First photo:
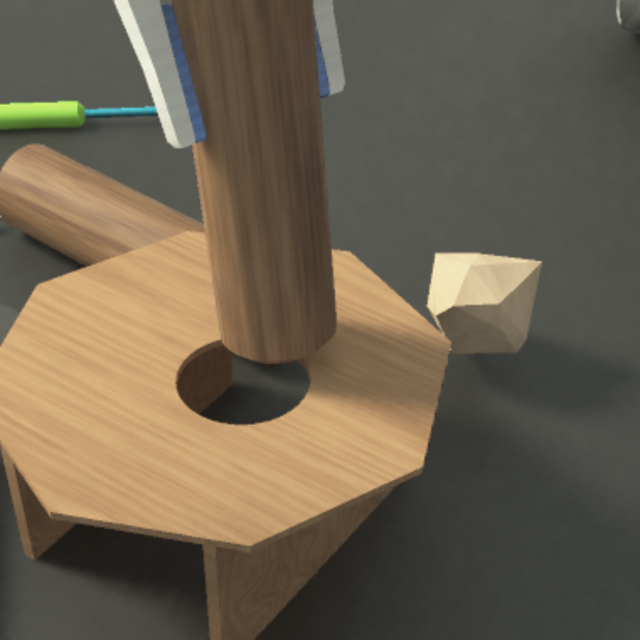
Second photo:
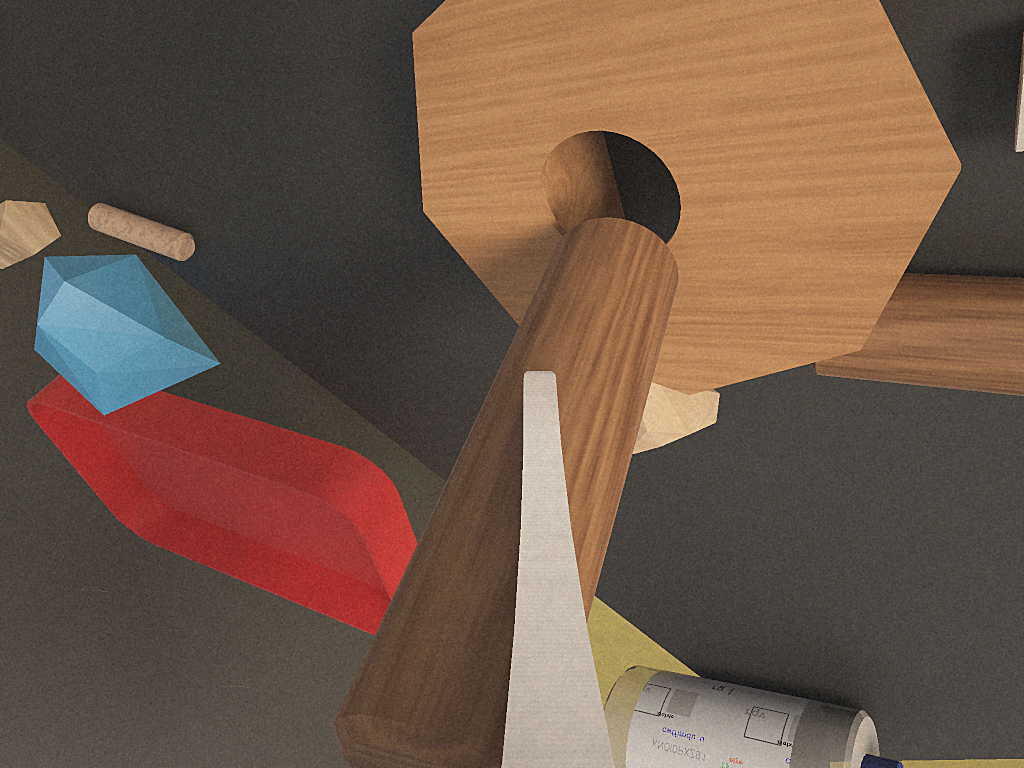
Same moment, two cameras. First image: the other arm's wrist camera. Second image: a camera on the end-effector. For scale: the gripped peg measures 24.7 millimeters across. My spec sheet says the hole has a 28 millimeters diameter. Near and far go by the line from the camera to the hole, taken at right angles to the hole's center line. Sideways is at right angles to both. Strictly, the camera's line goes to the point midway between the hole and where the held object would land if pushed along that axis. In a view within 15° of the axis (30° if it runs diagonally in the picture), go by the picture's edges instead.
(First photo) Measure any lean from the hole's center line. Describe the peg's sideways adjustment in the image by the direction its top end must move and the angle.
Right, 5°
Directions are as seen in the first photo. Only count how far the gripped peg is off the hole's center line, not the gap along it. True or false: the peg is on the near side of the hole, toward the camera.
False
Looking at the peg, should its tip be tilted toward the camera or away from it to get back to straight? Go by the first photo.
away
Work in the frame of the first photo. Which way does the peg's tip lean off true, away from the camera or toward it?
Toward
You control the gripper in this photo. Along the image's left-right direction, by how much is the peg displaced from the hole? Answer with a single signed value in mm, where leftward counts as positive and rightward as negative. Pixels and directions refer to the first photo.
-7.8 mm
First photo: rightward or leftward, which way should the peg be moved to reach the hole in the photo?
leftward
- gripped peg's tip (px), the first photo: x=279, y=335
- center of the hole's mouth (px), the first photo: x=243, y=379
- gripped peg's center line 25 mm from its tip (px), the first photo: x=267, y=229
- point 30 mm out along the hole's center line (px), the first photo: x=238, y=258
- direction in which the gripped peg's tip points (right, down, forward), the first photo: [0.10, 0.74, 0.66]
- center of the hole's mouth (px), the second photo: x=608, y=200
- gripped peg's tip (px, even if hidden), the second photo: x=616, y=266
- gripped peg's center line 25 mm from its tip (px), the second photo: x=585, y=350
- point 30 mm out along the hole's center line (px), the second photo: x=546, y=296
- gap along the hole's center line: 3.4 mm
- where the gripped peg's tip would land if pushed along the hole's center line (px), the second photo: x=622, y=256
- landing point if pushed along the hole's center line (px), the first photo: x=279, y=347
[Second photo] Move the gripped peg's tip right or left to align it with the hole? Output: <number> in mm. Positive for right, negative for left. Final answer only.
-8.0
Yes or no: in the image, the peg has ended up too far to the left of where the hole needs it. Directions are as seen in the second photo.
No
